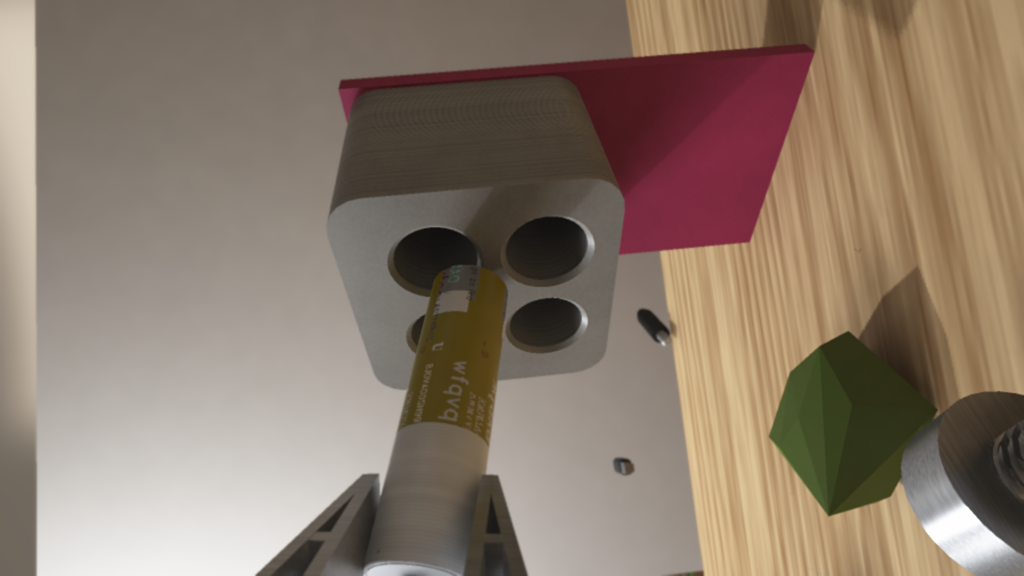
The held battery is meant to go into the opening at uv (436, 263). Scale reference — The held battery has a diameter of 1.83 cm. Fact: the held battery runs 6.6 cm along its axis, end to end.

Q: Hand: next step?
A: Swing the held battery's back end 11° right and 3° closer to the camera, pivoting on its leading end. Shift the held battery 0.0080 m left and 0.0060 m closer to the camera. Then slide it straight in.

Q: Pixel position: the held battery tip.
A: (470, 290)

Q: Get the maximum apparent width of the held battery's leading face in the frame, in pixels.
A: 76

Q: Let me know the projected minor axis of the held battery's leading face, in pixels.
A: 50

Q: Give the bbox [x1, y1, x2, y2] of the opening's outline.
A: [393, 230, 478, 293]

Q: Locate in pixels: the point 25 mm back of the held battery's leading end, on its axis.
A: (454, 376)

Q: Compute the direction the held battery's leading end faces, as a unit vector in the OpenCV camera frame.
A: [0.09, -0.73, 0.67]

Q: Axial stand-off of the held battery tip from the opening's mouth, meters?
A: 0.0034 m

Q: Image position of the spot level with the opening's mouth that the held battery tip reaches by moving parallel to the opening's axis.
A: (470, 280)

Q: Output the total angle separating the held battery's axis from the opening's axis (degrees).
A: 11
